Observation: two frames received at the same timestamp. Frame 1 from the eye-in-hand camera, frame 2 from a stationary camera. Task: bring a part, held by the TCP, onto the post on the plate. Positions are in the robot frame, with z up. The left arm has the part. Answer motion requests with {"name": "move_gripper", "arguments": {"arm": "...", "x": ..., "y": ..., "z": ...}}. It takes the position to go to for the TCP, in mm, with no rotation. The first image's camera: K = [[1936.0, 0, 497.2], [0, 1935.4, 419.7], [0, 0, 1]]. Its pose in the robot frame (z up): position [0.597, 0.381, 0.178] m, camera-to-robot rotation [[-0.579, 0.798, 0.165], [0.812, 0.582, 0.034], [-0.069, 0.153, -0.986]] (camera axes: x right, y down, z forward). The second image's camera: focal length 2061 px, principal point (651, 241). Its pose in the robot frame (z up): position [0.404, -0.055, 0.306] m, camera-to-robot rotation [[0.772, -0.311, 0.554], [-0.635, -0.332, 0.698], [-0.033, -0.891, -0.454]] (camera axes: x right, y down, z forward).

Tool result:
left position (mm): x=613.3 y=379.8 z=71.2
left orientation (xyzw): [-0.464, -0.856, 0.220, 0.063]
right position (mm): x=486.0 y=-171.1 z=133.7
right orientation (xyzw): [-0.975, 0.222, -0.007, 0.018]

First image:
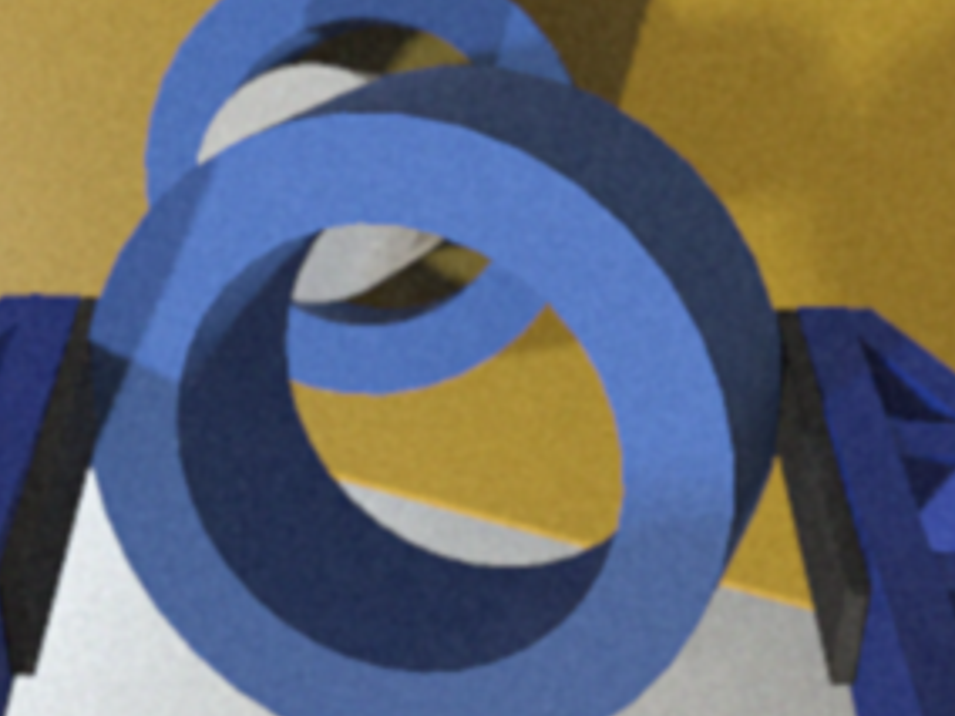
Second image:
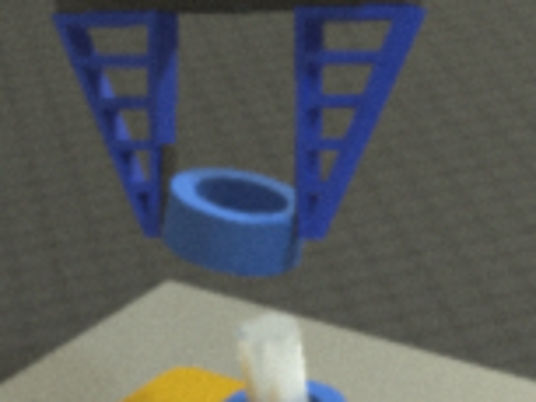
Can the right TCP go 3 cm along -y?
{"name": "move_gripper", "arguments": {"arm": "right", "x": 486.0, "y": -201.1, "z": 133.7}}
